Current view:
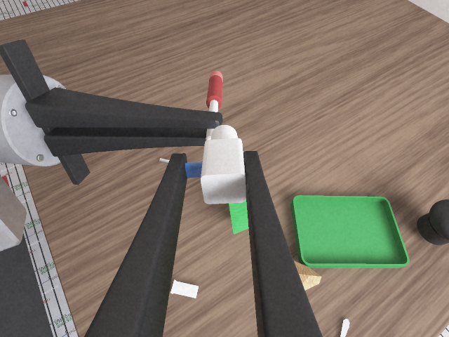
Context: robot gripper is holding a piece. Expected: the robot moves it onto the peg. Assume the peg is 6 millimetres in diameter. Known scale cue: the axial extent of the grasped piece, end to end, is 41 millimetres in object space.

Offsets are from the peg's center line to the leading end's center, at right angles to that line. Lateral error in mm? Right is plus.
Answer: 7 mm
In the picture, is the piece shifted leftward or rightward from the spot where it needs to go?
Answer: It's shifted rightward.
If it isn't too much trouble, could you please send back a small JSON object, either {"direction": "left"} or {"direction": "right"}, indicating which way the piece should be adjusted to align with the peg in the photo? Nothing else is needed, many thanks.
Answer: {"direction": "left"}
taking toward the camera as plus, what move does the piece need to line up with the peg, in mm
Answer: -10 mm
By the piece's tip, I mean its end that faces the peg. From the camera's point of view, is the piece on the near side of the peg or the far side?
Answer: The near side.
